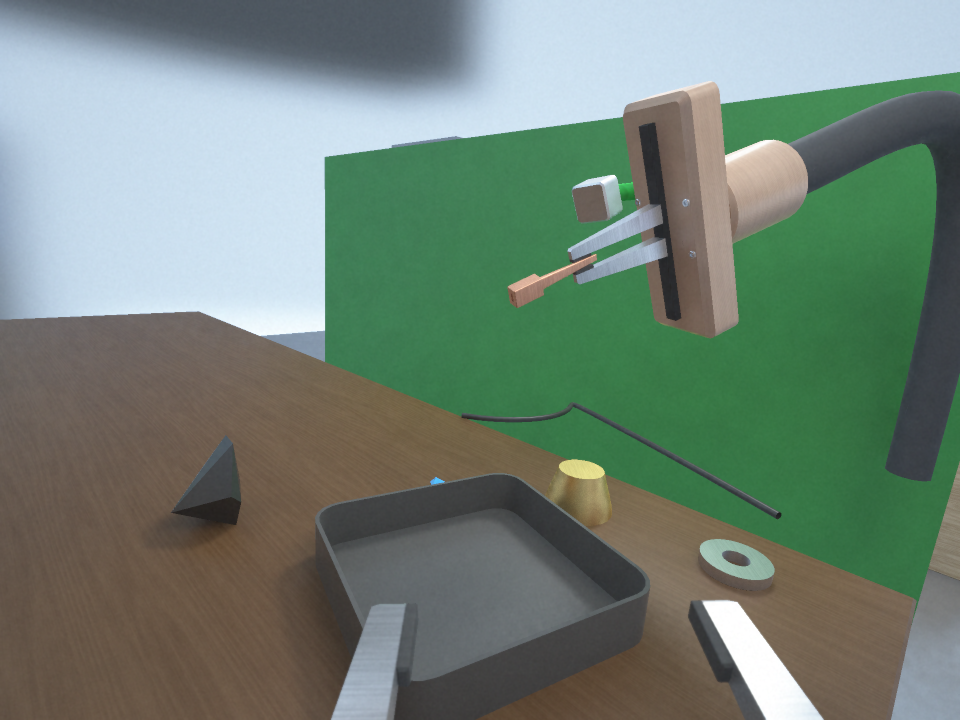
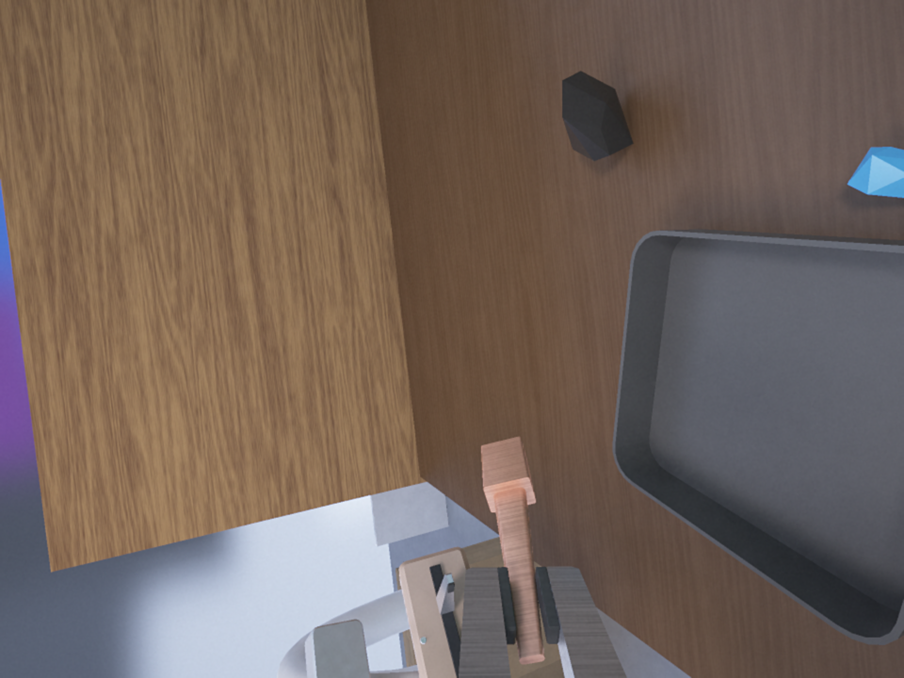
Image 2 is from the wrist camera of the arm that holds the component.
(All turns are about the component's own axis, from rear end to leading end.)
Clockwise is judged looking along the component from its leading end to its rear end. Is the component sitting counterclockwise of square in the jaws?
No
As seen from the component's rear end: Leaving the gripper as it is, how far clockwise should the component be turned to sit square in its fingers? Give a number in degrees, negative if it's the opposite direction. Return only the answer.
16
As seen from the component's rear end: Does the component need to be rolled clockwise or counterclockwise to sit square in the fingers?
Clockwise
